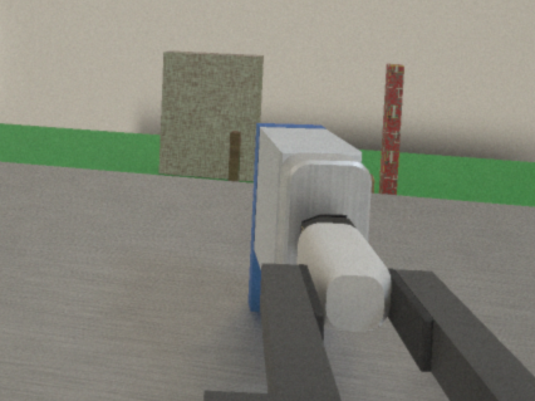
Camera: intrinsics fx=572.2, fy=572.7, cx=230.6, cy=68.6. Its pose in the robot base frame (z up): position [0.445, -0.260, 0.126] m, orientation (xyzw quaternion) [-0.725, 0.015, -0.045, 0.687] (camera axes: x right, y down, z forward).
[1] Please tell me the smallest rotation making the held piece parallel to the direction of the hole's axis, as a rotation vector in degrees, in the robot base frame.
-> [3, 0, 6]
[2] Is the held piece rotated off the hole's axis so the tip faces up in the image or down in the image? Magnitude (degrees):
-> Down, 4 degrees
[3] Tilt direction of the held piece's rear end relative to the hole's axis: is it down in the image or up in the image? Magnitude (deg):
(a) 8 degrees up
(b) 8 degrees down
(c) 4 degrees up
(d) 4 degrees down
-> c
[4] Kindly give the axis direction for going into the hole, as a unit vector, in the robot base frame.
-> [0.00, 1.00, 0.00]
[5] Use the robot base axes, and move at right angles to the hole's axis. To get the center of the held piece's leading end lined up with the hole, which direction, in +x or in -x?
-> +x
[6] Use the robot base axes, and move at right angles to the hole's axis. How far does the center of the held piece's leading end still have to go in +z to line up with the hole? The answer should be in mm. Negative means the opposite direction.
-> -0.6
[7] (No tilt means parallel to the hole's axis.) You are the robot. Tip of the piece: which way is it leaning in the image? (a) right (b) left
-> a
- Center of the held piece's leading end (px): (324, 241)
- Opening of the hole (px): (323, 238)
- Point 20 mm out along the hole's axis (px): (339, 262)
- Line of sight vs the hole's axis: 24 degrees
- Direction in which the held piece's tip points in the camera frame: [0.01, 0.01, 1.00]
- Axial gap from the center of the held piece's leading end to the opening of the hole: 4.4 mm
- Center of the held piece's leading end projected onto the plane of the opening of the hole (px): (321, 237)
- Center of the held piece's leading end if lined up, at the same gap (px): (326, 243)
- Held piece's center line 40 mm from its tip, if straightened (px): (363, 298)
